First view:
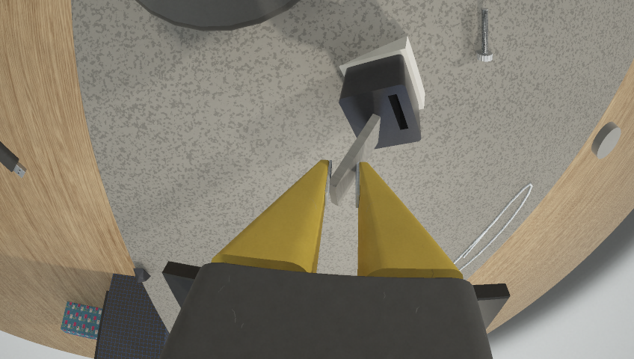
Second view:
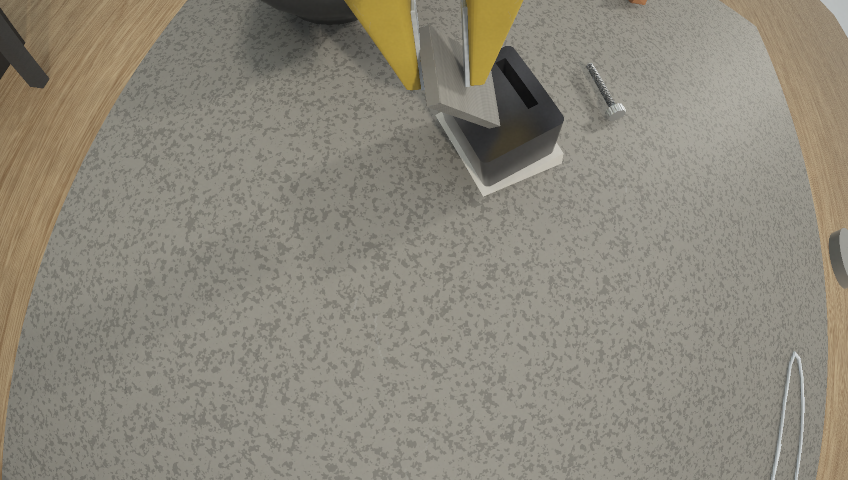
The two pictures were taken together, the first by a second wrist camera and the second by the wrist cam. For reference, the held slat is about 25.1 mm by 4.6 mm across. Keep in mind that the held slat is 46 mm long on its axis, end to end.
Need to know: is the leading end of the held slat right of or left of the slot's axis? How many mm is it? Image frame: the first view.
Left, 13 mm

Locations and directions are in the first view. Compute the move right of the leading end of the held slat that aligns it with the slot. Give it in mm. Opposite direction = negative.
13

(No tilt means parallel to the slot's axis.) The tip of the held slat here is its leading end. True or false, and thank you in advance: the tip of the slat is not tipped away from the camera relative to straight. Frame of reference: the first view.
True

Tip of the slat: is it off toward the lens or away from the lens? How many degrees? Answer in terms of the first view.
Toward the lens, 11°

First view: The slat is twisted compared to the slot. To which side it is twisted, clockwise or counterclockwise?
Clockwise

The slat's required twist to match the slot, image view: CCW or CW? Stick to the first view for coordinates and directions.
CCW

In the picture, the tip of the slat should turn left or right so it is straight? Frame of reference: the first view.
left

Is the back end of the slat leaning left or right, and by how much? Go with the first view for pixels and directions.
Left, 24°

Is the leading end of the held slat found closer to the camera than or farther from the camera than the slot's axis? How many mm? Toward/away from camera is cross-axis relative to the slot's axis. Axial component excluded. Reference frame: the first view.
Farther, 7 mm
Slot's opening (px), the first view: (398, 112)
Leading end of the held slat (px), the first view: (375, 128)
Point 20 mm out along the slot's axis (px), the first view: (398, 137)
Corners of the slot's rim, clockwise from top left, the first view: (387, 95), (396, 94), (408, 128), (400, 130)
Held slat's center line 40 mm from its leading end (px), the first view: (339, 185)
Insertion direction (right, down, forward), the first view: [0.18, -0.78, 0.60]
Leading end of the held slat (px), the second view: (490, 96)
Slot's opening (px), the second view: (516, 82)
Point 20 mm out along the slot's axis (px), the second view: (518, 55)
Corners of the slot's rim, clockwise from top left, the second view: (495, 62), (505, 57), (538, 103), (528, 109)
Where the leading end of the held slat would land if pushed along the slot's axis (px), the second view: (490, 103)
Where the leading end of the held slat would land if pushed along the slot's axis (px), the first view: (376, 121)
